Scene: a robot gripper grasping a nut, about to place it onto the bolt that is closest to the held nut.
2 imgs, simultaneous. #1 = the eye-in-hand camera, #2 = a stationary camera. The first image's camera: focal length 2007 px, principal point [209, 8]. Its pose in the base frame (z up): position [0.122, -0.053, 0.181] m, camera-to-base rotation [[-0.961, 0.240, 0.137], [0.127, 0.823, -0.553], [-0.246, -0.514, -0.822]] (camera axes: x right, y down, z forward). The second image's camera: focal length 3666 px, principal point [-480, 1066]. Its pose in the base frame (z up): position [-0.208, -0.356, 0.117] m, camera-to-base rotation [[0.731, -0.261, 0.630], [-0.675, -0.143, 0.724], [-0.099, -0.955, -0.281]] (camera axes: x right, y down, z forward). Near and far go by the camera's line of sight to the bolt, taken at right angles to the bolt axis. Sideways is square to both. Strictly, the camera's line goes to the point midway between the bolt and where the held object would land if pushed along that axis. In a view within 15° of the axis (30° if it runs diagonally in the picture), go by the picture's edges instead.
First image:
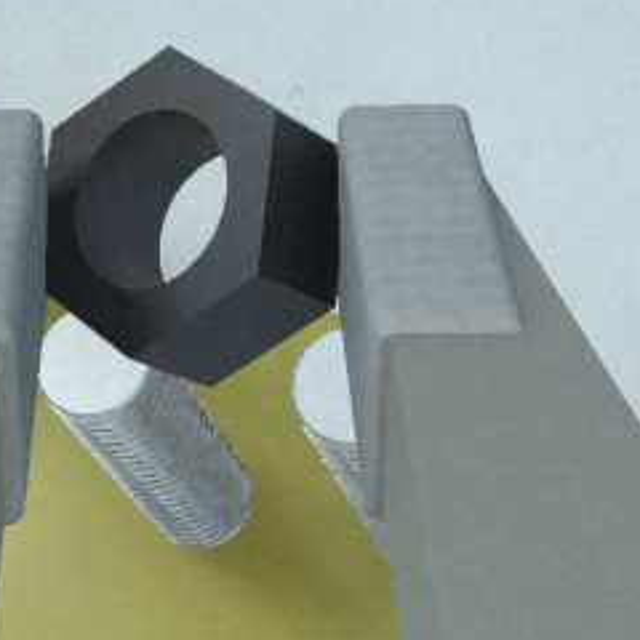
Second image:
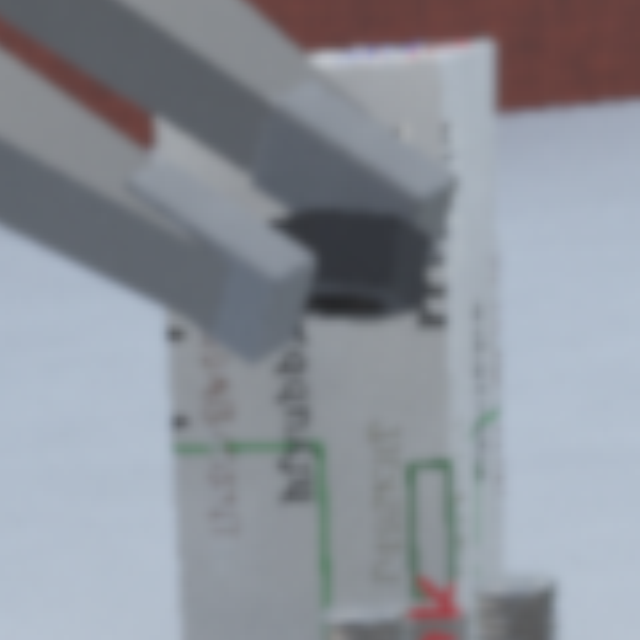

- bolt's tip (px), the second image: [366, 608]
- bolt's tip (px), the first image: [353, 383]

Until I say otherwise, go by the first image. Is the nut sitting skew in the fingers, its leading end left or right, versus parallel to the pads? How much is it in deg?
right, 34.4°
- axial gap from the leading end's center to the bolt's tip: 34.0 mm
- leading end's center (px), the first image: [231, 235]
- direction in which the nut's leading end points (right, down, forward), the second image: [-0.12, 0.99, -0.01]
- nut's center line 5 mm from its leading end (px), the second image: [345, 260]
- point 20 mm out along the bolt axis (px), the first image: [297, 275]

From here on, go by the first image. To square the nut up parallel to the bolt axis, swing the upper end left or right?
right
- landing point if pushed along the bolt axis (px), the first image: [340, 428]
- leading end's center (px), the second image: [339, 304]

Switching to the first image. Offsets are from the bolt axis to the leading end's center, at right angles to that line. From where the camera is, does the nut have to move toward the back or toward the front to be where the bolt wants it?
back

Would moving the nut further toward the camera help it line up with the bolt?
No
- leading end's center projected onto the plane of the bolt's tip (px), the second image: [350, 604]
